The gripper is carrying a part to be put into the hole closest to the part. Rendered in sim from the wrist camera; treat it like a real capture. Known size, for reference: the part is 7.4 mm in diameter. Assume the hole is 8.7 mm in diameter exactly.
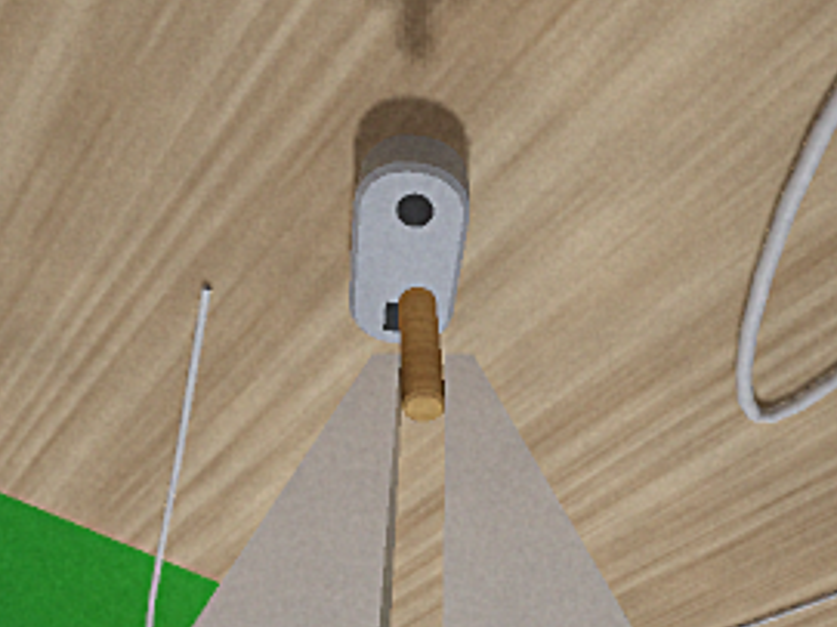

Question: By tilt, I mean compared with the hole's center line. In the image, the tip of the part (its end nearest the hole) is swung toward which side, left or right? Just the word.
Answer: left

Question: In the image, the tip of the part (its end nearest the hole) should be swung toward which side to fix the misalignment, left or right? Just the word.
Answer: right

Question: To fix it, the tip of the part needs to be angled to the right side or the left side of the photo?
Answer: It needs to be angled to the right side.

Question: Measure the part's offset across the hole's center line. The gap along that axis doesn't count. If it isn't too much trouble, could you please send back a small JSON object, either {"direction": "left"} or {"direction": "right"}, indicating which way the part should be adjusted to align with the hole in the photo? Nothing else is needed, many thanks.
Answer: {"direction": "left"}

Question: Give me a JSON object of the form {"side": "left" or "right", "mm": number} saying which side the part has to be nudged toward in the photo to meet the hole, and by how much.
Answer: {"side": "left", "mm": 1.6}
